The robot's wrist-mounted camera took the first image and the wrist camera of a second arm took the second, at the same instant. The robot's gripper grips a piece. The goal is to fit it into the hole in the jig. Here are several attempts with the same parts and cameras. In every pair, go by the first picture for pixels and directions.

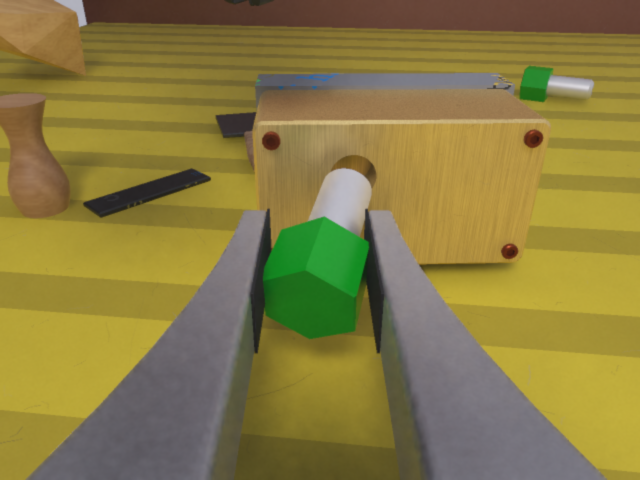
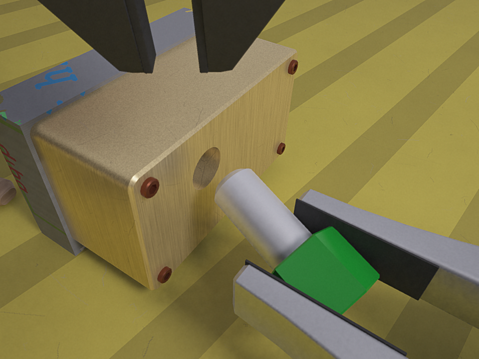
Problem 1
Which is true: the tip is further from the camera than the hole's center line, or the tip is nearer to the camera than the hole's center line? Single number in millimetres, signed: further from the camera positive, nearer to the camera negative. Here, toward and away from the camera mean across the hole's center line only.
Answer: -2
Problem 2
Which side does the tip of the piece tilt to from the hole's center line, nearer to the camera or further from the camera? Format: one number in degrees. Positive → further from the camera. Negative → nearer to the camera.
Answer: -10
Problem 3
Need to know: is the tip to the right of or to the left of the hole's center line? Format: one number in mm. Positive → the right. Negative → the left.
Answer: -2
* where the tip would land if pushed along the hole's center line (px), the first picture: [345, 171]

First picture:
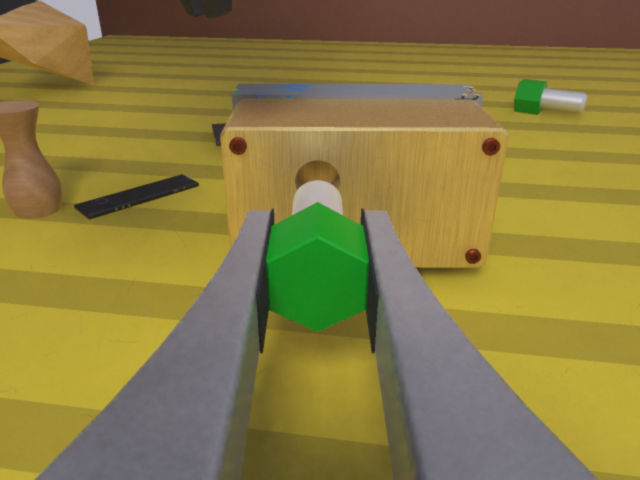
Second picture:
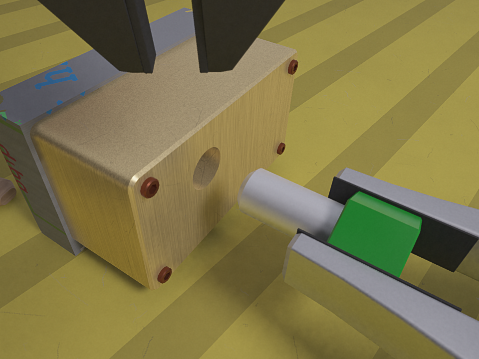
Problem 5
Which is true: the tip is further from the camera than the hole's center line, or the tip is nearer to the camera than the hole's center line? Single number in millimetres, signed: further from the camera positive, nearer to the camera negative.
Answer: 0
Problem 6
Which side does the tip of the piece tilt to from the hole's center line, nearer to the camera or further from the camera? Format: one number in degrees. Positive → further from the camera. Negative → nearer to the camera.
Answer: 0
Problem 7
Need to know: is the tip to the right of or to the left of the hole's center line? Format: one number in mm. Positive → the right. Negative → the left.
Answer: 0
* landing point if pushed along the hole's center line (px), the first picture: [317, 181]

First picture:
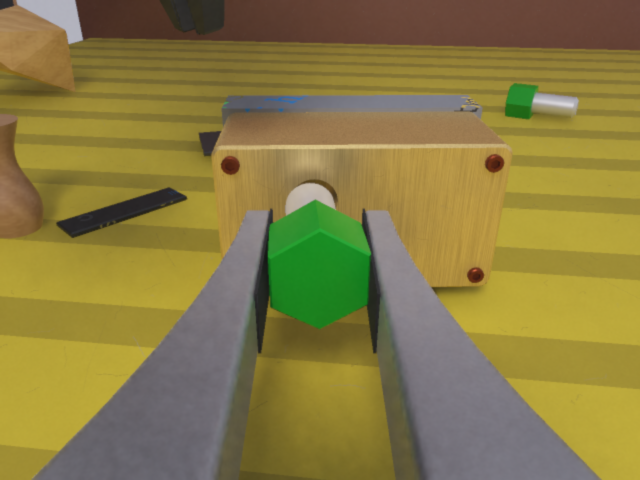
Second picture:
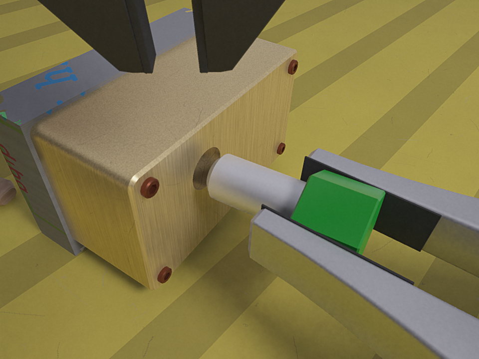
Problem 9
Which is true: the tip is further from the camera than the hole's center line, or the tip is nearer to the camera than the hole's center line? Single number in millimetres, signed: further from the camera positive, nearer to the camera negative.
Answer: -1
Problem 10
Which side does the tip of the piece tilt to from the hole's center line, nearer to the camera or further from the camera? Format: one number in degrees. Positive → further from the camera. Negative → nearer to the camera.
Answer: 3
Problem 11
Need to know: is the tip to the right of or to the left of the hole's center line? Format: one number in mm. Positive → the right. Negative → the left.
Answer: -1
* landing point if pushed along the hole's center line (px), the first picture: [309, 197]
